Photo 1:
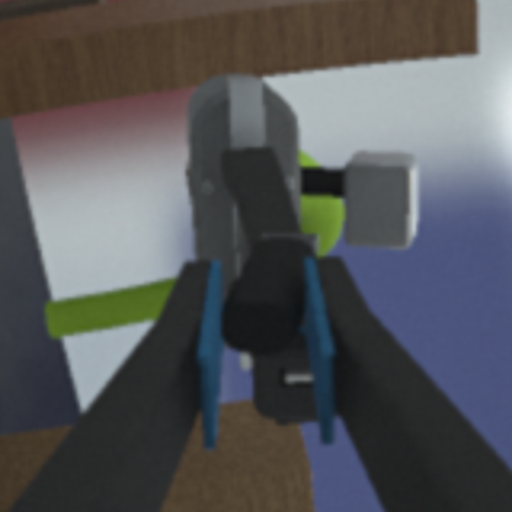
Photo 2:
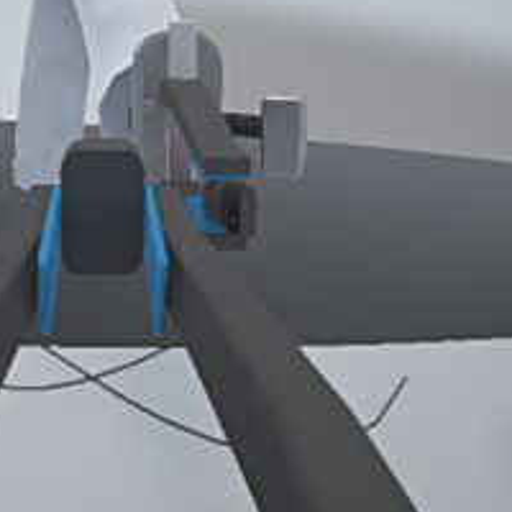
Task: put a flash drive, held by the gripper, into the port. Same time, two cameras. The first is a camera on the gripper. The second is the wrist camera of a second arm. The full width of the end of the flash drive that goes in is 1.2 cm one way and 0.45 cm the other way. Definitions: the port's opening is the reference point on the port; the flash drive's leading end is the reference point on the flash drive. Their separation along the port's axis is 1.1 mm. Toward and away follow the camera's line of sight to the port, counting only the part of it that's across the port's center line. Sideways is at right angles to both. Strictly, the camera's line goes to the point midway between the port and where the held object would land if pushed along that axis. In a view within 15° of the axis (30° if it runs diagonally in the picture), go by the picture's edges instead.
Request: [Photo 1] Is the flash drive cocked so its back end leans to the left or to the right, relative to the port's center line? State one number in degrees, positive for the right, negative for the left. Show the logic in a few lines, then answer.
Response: Tip at [290, 243]
30 mm back along its center line: [271, 291]
If it were straight, that would be at [297, 292]
The difference has a component of 25.7 px to the left
At about 5.4 px/mm, that's 25.7 / 5.4 = 4.8 mm
Its back end leans asin(4.8 / 30) = 9° that way, so its tip points to the right
Final answer: -9

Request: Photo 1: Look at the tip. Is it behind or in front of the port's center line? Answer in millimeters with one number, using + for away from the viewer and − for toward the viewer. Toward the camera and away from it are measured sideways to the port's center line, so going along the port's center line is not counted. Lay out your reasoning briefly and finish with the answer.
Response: Photo 1: tip at [290, 243], port at [306, 376]
Photo 2: tip at [247, 213], port at [114, 201]
Let g be the gap along the axis, d the offset away from photo 1's camera, and s the offset to the right in photo 1
s ≈ 0.5 mm
In photo 1 it looks -29.3 mm out along the axis: 0.45 g + 0.89 d = -29.3
In photo 2 it looks 32.9 mm across the axis (right is positive): -0.98 d + 0.18 s = 32.9
Solving: g = 1.1 mm, d = -33.5 mm
Final answer: -33.5
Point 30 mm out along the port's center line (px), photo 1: [314, 442]
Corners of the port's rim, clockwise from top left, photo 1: [279, 368], [332, 366], [332, 384], [280, 386]
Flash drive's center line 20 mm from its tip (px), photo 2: [232, 206]
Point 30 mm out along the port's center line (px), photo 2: [112, 176]
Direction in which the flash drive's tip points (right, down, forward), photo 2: [0.00, 0.12, -0.99]
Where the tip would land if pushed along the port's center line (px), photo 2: [248, 214]
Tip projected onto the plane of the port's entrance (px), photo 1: [290, 241]
